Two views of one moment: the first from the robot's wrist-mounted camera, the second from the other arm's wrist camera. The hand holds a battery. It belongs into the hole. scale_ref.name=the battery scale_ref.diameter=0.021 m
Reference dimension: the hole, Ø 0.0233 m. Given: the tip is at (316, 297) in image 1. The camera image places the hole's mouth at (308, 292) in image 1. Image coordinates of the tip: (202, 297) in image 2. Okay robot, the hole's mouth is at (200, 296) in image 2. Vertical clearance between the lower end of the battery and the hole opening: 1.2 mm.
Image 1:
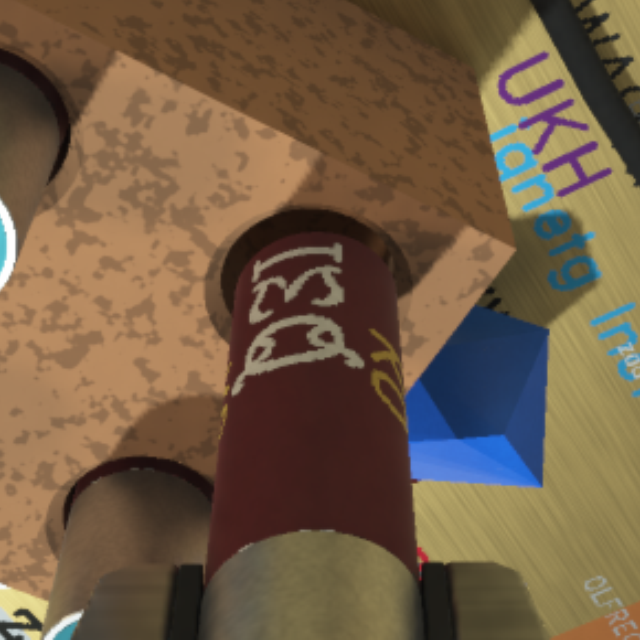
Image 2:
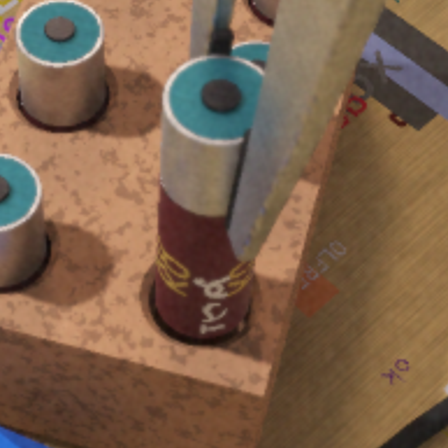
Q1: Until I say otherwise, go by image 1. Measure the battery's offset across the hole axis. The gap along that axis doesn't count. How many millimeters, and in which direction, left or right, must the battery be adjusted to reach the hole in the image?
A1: 1.0 mm, left
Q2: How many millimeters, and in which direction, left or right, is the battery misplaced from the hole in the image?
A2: 1.0 mm, right
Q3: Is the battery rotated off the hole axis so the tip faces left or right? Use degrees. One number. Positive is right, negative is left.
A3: 0
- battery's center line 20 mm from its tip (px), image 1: (314, 407)
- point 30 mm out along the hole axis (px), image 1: (304, 464)
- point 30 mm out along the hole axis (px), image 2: (207, 221)
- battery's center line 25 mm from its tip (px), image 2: (207, 235)
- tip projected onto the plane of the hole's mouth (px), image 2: (201, 300)
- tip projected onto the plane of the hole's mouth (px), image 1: (316, 292)
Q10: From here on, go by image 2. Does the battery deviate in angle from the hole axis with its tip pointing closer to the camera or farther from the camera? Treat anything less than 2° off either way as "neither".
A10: neither
